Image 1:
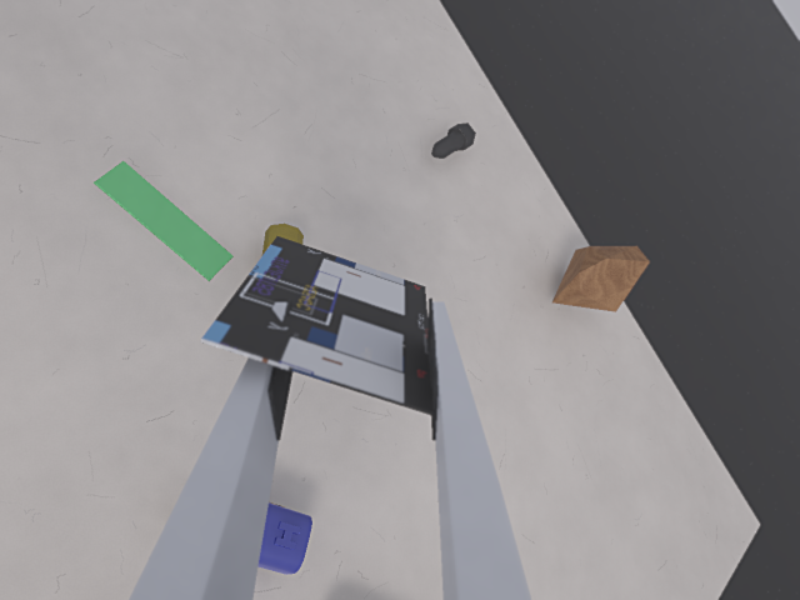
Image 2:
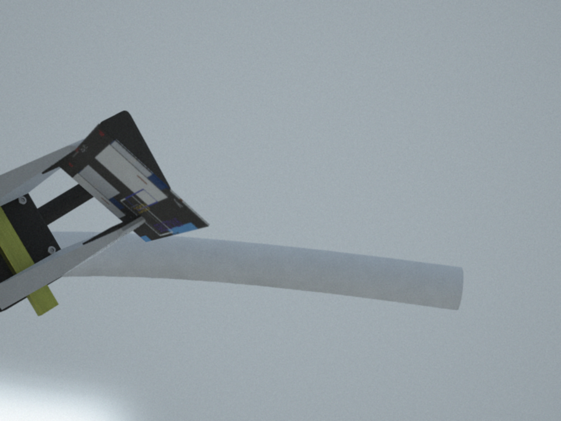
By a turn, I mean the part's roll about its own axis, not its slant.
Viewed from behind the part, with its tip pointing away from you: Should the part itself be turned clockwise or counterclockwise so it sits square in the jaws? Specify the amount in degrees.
Counterclockwise, 20°
